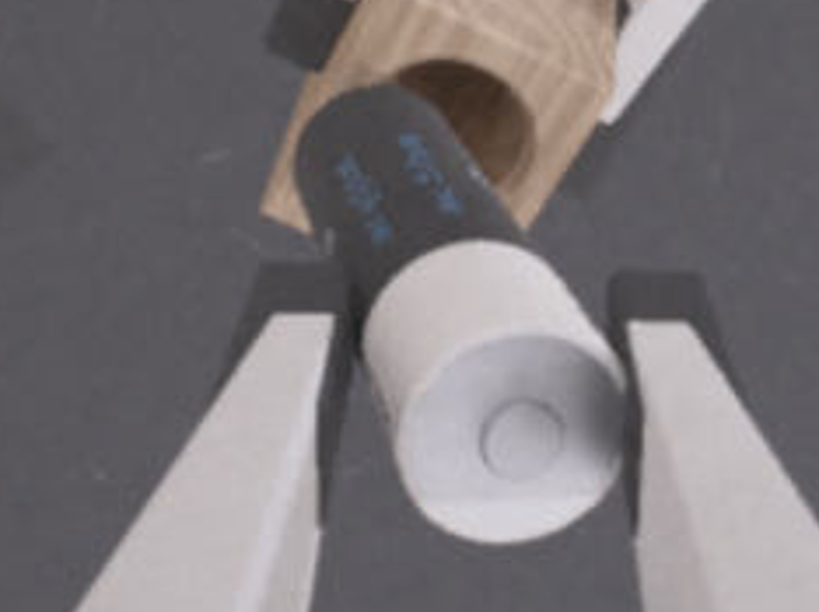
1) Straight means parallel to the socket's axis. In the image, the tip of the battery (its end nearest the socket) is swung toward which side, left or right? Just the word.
left

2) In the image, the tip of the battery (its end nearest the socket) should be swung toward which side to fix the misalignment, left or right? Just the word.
right

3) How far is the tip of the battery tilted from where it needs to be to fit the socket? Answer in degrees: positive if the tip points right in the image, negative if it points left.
-15°

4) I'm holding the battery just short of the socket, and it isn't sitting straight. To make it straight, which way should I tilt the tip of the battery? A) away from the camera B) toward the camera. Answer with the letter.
B

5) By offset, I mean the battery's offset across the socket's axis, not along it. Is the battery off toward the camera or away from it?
away

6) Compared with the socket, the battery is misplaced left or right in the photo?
Left
